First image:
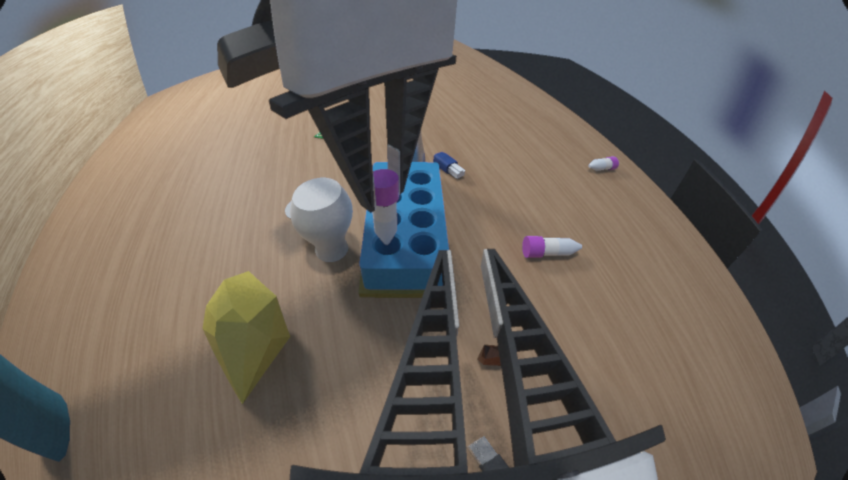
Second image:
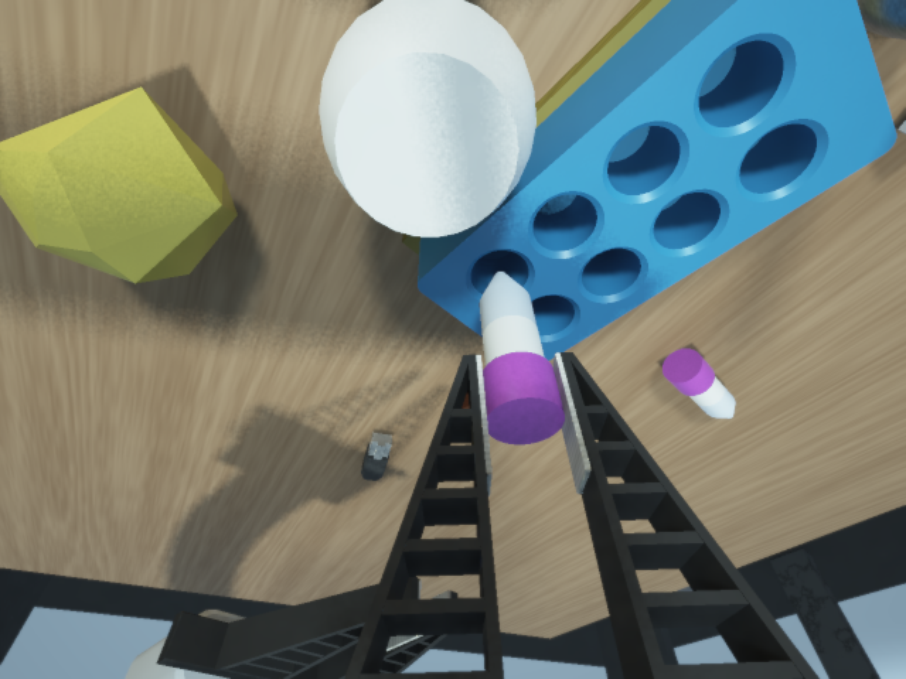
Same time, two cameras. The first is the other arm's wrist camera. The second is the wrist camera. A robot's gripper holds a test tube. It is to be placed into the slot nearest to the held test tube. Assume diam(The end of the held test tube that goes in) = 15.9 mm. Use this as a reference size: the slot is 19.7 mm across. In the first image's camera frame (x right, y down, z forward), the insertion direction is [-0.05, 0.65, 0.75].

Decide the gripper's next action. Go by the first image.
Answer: It's lined up and straight, so slide it straight in.
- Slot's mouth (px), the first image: [387, 243]
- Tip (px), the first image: [386, 242]
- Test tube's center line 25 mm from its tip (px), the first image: [385, 218]
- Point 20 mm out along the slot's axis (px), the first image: [386, 224]
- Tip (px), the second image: [500, 276]
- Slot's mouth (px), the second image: [500, 278]
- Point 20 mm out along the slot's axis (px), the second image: [506, 317]
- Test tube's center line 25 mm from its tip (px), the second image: [508, 327]
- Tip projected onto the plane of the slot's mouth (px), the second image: [500, 276]
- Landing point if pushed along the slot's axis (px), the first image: [386, 242]
